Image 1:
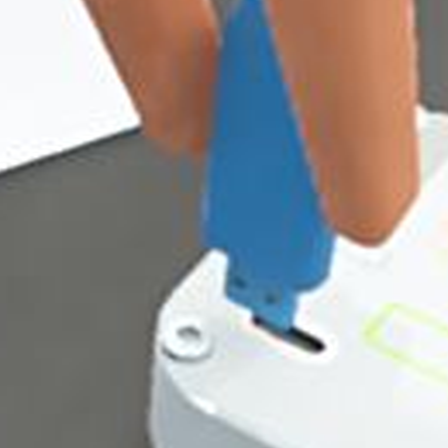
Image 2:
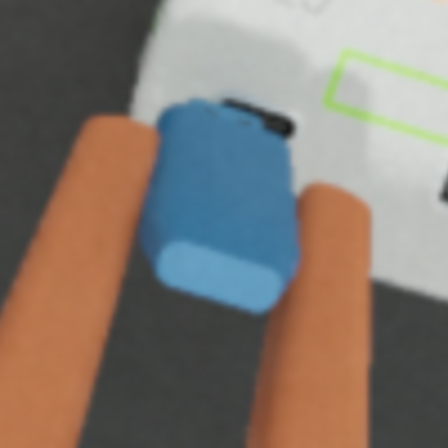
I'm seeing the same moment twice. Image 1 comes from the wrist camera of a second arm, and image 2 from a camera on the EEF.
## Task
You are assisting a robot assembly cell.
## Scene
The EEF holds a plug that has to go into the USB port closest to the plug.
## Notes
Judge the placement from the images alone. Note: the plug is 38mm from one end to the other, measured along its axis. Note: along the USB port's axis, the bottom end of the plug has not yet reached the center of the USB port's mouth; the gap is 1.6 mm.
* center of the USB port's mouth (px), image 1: (288, 332)
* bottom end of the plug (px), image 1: (259, 308)
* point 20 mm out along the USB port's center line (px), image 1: (310, 180)
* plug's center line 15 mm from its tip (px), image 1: (273, 195)
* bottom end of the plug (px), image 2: (223, 117)
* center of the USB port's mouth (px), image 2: (256, 119)
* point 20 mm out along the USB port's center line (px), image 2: (257, 191)
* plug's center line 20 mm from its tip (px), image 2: (221, 191)
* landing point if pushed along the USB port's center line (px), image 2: (223, 112)
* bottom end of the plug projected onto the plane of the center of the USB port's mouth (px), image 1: (257, 319)
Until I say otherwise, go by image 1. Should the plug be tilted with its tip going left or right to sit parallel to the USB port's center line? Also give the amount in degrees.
0°
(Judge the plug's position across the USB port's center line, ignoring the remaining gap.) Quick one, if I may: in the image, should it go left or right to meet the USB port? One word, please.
right
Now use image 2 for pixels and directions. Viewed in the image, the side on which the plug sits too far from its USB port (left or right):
Left
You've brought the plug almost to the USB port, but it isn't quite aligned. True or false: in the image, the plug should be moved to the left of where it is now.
False
